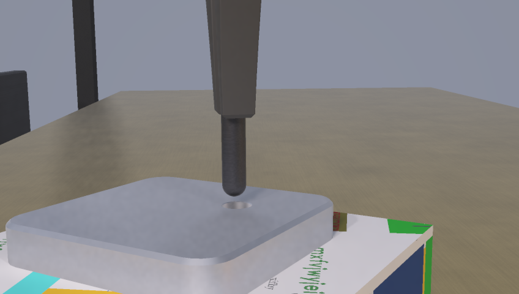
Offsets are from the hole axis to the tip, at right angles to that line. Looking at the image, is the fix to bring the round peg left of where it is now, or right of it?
The fix is to bring it right.

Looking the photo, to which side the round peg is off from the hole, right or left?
Left
